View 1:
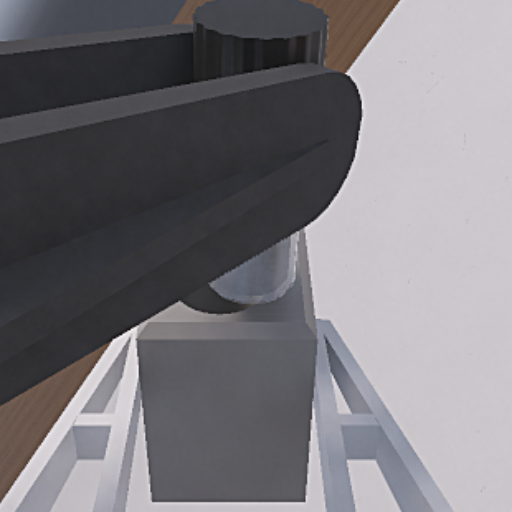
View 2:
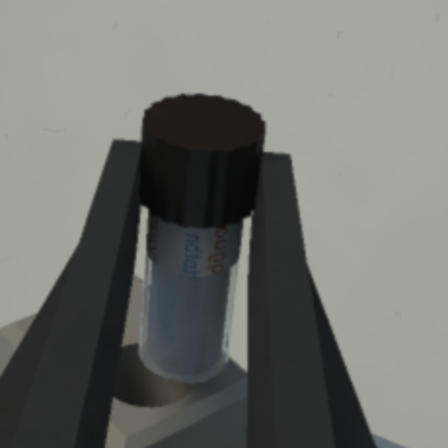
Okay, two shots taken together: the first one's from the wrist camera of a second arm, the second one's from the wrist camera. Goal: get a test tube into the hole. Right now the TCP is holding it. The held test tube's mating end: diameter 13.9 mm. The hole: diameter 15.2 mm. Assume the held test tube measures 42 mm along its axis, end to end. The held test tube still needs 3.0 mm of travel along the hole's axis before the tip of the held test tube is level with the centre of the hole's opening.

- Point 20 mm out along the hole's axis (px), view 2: (154,270)
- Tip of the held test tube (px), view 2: (183,357)
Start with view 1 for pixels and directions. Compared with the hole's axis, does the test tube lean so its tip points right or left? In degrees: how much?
Left, 1°
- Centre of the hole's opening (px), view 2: (147,373)
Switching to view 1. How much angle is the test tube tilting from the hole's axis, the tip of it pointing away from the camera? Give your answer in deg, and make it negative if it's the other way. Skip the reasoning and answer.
-1
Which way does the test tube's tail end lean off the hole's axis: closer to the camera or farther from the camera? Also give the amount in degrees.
Farther, 1°
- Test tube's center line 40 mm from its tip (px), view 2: (203,131)
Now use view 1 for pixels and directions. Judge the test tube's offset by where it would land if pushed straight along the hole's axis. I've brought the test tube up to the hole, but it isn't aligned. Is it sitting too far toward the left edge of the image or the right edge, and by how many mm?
The right edge, 4.7 mm
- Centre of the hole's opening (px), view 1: (220,283)
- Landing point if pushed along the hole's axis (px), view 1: (249,294)
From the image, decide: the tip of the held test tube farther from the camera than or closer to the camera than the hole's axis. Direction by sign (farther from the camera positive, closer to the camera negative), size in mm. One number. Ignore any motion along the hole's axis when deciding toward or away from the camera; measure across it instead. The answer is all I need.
-2.7
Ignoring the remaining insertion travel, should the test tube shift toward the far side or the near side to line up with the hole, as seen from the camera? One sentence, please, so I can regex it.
It should shift toward the far side.
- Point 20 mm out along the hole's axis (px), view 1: (218,176)
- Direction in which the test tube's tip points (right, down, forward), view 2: [-0.09, 0.87, 0.49]
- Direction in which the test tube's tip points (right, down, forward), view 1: [-0.03, 0.83, 0.56]
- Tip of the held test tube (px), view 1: (249,279)
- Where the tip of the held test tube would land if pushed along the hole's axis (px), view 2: (182,372)
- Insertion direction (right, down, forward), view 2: [-0.09, 0.85, 0.52]
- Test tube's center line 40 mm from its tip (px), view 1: (260,27)
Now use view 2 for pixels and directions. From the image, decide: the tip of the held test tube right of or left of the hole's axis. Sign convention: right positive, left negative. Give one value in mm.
5.3
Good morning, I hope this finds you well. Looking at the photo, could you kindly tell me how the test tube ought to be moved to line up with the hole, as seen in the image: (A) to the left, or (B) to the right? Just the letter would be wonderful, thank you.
A
